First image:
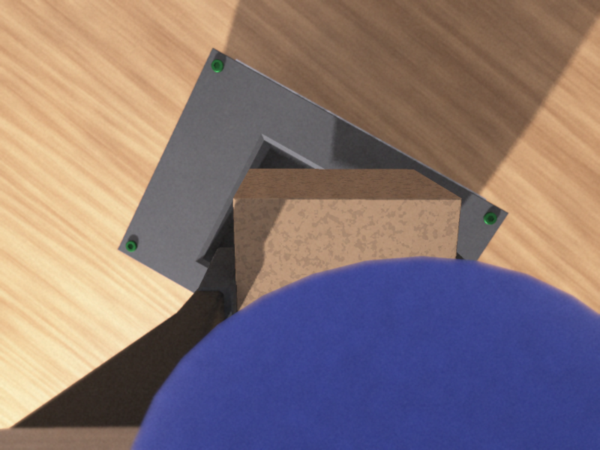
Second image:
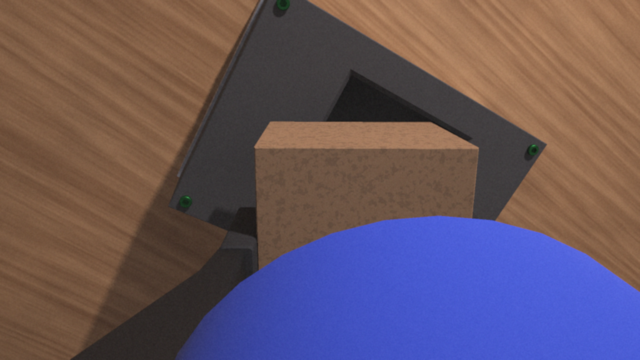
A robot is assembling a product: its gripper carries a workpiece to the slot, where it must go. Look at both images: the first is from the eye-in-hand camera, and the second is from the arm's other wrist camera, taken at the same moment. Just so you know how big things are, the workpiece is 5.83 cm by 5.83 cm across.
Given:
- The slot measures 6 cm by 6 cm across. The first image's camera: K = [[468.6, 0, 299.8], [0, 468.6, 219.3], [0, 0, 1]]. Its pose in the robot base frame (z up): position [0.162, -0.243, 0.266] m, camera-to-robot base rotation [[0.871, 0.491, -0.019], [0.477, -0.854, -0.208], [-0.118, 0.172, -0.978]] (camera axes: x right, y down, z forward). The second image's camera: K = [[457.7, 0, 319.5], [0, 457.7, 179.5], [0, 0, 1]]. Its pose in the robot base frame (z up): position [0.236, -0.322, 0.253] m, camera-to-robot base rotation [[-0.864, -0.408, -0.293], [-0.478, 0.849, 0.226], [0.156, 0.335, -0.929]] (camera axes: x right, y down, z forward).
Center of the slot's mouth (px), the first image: [291, 235]
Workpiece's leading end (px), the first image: [329, 246]
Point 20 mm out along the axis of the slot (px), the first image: [284, 246]
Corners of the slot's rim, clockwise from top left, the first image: [263, 140], [388, 210], [318, 326], [201, 259]
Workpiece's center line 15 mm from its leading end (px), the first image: [333, 260]
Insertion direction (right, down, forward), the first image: [0.12, -0.17, 0.98]
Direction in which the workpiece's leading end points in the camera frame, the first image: [-0.02, -0.26, 0.97]
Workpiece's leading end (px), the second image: [349, 198]
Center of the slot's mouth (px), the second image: [376, 170]
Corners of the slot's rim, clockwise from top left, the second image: [352, 75], [467, 140], [397, 251], [283, 200]
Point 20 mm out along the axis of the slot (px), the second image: [390, 186]
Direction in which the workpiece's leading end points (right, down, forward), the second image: [-0.02, -0.26, 0.97]
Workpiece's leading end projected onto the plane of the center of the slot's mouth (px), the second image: [336, 176]
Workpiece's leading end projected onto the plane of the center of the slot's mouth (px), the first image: [333, 232]
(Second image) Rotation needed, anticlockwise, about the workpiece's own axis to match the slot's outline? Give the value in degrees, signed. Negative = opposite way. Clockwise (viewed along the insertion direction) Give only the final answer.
-28
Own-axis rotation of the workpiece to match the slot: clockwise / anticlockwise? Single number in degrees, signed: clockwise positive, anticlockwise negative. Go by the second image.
+28
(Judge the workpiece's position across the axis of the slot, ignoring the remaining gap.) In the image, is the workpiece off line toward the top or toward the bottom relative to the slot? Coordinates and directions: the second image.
Toward the bottom
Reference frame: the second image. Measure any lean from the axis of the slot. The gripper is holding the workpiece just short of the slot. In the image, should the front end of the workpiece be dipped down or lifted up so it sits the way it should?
up
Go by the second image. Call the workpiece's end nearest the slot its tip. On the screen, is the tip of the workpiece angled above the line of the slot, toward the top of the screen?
No
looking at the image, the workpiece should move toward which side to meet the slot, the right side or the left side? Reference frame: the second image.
the right side
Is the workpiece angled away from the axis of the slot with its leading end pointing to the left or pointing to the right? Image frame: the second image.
Right
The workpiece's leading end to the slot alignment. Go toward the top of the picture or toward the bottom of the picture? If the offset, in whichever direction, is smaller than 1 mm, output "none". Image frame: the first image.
Down
